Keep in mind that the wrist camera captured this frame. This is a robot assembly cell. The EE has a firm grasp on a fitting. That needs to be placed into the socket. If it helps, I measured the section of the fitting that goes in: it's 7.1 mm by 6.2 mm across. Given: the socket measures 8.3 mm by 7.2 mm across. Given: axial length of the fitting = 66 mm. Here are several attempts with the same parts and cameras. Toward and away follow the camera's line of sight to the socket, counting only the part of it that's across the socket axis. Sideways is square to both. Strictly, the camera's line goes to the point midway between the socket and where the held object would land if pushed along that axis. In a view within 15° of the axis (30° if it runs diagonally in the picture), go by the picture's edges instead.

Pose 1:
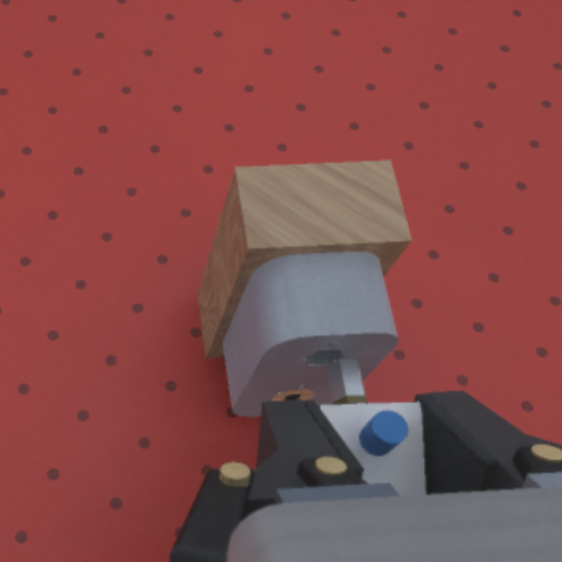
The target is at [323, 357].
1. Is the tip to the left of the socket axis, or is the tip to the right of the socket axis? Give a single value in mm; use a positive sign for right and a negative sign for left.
+3.4

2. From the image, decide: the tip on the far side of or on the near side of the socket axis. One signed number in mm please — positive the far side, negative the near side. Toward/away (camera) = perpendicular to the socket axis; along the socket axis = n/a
+2.8

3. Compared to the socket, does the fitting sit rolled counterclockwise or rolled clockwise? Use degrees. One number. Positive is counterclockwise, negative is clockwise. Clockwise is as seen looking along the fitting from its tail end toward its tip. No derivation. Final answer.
0

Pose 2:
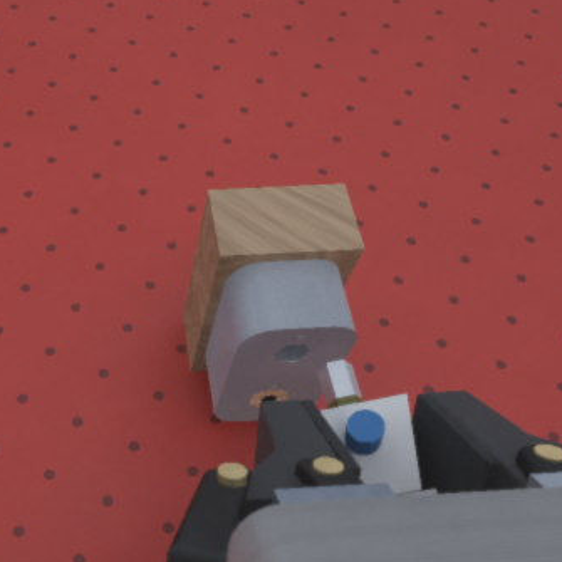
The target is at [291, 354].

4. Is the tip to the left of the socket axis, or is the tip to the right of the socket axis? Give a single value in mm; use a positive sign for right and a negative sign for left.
+8.2

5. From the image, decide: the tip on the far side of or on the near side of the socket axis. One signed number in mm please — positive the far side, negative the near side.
-8.1

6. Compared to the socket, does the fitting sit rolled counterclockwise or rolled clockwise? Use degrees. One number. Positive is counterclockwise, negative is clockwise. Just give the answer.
+16
